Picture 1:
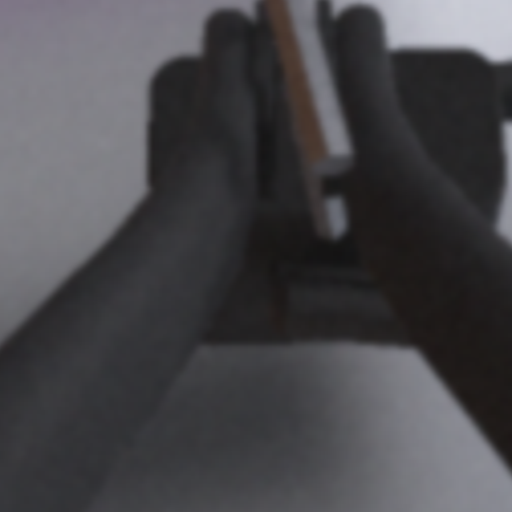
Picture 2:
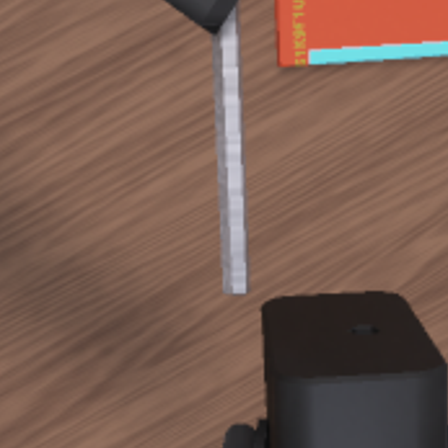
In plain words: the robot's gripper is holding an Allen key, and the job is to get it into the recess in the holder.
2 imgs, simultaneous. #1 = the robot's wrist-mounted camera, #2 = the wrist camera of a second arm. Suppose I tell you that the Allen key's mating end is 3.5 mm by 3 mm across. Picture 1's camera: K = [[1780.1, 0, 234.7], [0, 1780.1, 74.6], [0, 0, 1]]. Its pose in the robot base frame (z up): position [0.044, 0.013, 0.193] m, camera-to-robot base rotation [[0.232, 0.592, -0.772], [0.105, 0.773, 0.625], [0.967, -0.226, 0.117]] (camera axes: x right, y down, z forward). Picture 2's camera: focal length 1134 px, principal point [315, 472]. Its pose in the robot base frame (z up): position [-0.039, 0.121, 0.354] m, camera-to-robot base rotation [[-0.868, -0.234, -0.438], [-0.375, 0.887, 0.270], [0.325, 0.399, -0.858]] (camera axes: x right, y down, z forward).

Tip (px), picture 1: [330, 225]
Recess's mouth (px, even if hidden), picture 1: [332, 110]
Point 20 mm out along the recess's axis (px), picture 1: [333, 25]
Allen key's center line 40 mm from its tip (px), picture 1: [291, 42]
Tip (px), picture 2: [237, 293]
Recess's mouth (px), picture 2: [365, 330]
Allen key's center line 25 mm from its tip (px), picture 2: [228, 82]
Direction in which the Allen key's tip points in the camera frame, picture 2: [0.02, 0.95, 0.31]
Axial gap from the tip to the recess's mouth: 5.4 mm
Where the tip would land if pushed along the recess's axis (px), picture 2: [239, 335]
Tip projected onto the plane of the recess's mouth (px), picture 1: [330, 243]
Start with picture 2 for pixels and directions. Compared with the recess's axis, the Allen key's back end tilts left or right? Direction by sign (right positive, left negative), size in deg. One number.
1
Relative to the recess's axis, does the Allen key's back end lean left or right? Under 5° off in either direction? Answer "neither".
neither
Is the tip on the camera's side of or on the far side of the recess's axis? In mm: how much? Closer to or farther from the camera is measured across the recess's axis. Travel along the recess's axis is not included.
Camera's side, 0.1 mm
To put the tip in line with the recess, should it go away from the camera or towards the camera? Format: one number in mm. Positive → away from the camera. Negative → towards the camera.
0.1
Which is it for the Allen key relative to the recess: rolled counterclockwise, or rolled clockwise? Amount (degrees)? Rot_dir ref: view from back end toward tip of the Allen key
Can't tell exactly from this view: somewhere between 8° counterclockwise and 39° counterclockwise. A closer look or another angle would help.
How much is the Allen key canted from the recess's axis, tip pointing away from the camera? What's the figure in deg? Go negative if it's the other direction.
-5
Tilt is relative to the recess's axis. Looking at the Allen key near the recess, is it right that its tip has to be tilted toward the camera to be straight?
No
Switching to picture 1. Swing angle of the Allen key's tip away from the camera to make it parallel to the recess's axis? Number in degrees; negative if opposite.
1
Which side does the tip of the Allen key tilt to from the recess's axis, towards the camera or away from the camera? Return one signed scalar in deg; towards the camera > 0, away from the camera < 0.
1
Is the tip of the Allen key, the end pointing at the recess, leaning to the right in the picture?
Yes
